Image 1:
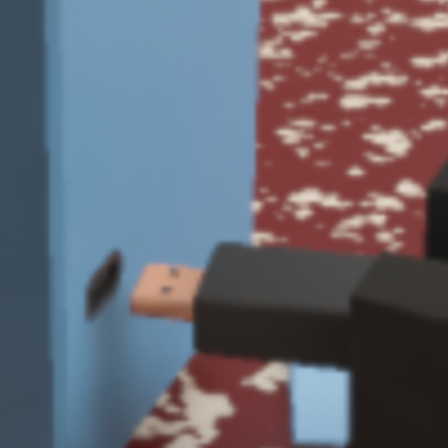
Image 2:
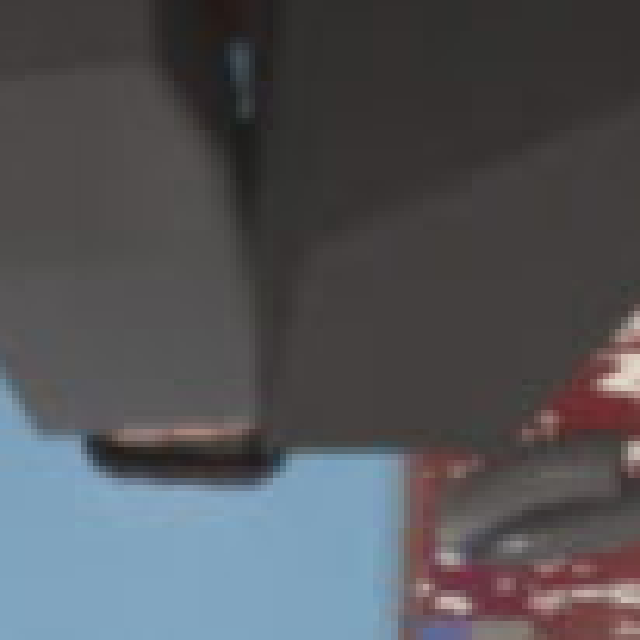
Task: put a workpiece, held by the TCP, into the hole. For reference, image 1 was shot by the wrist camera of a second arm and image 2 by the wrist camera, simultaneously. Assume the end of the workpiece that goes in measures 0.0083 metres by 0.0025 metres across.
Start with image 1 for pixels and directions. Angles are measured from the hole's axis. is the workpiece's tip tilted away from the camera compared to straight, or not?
no
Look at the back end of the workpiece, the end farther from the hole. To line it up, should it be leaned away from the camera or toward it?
Toward it
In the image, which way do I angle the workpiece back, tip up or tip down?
Tip up
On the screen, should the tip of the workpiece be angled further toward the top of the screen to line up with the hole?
Yes
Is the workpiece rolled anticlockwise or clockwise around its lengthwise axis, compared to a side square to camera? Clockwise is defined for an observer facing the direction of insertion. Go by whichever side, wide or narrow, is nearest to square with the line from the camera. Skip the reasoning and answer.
Anticlockwise
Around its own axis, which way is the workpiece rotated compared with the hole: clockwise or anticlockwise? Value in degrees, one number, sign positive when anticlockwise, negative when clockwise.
5
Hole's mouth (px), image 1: [103, 284]
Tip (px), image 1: [138, 289]
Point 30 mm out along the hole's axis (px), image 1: [391, 330]
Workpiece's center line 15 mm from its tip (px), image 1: [283, 304]
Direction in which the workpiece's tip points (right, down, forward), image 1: [-0.94, -0.10, 0.33]
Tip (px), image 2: [180, 413]
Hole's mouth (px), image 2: [186, 436]
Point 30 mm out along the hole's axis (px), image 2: [162, 183]
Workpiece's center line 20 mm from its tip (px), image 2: [115, 251]
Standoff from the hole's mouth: 0.0038 m
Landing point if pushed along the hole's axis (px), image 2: [182, 437]
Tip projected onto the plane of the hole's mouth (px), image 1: [104, 283]
